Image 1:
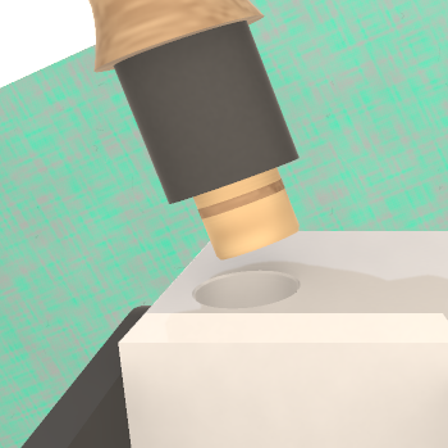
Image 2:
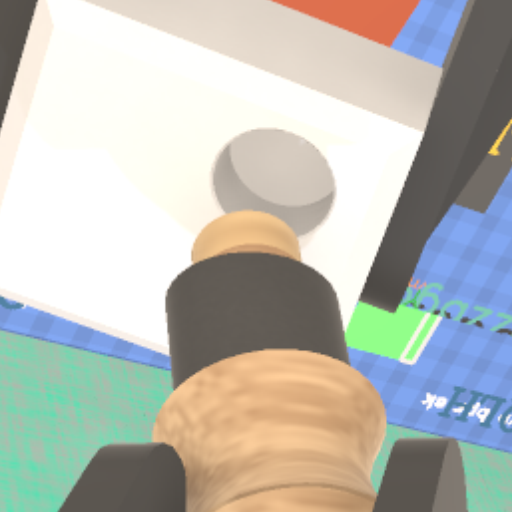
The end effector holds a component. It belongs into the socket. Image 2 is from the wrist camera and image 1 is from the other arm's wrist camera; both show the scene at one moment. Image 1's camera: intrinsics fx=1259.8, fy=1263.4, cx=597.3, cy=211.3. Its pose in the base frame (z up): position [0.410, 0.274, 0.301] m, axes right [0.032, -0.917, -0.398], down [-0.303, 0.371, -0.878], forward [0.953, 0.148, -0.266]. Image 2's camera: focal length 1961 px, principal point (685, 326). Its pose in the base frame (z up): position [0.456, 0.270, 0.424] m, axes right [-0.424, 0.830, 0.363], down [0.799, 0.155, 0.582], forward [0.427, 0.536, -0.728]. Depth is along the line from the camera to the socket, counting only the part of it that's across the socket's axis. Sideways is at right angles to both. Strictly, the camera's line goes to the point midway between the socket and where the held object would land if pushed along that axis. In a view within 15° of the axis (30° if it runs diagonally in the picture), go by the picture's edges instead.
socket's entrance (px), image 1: (246, 288)
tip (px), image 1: (259, 244)
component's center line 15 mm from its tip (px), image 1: (210, 119)
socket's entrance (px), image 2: (273, 186)
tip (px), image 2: (245, 249)
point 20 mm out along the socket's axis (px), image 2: (229, 285)
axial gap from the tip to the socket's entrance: 3.2 mm
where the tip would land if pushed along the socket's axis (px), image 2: (252, 234)
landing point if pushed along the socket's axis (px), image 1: (262, 271)
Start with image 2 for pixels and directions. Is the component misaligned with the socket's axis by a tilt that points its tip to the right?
no
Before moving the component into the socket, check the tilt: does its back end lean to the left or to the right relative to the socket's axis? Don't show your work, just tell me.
right
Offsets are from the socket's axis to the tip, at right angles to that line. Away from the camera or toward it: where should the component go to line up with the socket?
Toward it
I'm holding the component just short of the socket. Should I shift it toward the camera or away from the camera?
I should shift it toward the camera.
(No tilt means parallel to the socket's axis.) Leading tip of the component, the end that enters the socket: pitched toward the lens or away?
Toward the lens
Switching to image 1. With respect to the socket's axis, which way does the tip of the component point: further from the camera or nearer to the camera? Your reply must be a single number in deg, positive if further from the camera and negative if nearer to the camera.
-14
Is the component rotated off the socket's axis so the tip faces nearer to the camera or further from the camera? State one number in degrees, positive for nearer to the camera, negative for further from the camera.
14
